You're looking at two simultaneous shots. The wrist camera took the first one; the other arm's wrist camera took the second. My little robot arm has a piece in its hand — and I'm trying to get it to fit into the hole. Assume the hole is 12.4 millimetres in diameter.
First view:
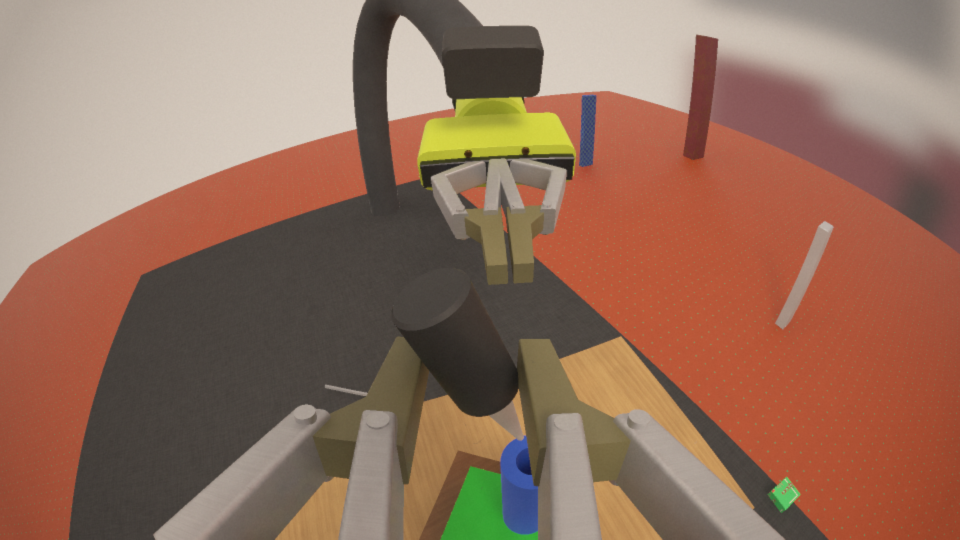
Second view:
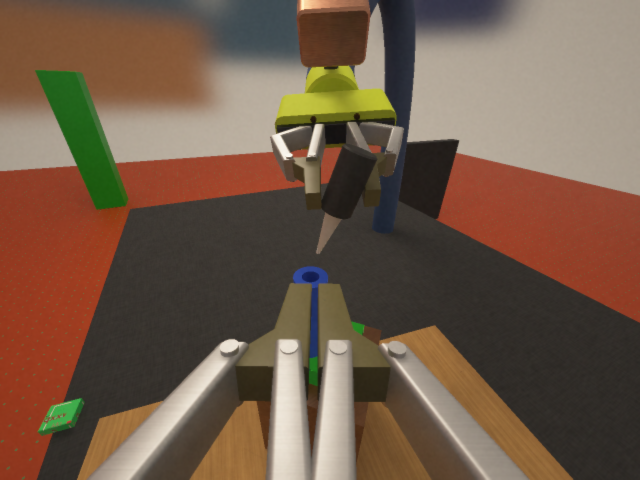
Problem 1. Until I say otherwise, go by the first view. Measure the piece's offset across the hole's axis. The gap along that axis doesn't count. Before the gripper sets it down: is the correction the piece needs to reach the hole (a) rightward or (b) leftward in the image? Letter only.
a
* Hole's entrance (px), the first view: (531, 461)
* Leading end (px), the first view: (520, 437)
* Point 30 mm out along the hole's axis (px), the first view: (535, 422)
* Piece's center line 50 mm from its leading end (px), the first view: (462, 349)
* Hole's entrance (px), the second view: (310, 276)
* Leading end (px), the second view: (317, 253)
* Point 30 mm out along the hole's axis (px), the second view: (310, 239)
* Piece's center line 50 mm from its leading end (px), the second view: (346, 183)
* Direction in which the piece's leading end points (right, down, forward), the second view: [-0.33, 0.81, 0.48]
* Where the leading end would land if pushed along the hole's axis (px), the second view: (317, 276)
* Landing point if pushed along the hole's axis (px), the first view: (519, 461)
